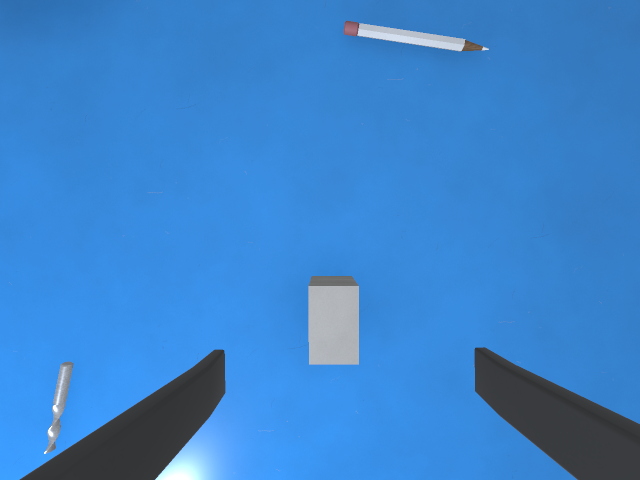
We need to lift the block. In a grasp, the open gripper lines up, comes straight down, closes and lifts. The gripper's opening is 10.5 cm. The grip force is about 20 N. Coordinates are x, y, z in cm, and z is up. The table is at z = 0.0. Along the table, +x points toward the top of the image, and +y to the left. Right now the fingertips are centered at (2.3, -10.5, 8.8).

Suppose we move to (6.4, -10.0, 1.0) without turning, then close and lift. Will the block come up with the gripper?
No

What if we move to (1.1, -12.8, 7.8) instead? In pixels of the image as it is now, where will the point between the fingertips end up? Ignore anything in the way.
(397, 386)
